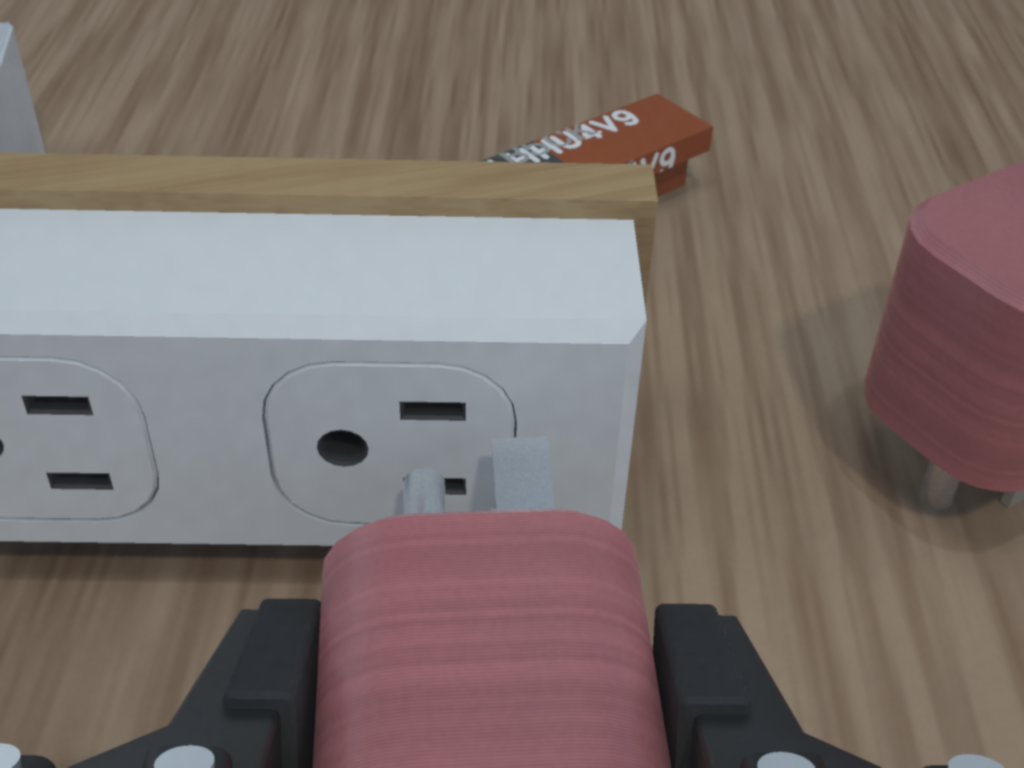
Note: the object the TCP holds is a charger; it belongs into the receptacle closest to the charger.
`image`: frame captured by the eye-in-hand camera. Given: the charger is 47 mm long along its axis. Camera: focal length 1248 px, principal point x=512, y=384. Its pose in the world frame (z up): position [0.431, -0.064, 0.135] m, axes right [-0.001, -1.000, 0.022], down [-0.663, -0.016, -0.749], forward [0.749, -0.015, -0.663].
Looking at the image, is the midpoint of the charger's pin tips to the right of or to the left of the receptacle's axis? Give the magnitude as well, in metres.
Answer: 0.0100 m right

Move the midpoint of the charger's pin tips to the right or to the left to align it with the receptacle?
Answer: left

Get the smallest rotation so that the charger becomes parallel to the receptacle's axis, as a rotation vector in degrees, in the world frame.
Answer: [0, 4, -4]

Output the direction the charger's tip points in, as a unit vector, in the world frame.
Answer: [1.00, 0.06, 0.08]

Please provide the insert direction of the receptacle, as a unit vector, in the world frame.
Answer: [1.00, 0.00, 0.00]

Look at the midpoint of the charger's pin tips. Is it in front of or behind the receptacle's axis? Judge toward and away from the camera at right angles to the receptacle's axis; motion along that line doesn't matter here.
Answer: in front

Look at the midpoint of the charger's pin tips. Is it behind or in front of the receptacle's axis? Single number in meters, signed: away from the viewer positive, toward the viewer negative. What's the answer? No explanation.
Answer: -0.0012

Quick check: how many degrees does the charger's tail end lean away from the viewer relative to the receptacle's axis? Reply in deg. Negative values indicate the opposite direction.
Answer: 4

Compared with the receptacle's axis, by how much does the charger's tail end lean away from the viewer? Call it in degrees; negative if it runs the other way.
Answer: 4

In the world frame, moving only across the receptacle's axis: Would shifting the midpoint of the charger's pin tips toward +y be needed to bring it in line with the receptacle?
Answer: yes

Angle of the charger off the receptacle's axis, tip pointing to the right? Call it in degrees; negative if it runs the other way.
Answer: -4

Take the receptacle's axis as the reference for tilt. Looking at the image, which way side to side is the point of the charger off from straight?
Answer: Left
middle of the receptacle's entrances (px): x=391, y=449
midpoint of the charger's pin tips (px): x=474, y=476
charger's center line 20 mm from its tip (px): x=481, y=621
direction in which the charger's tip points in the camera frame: [-0.06, -0.72, 0.69]
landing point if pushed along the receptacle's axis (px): x=474, y=447
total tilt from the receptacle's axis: 6°
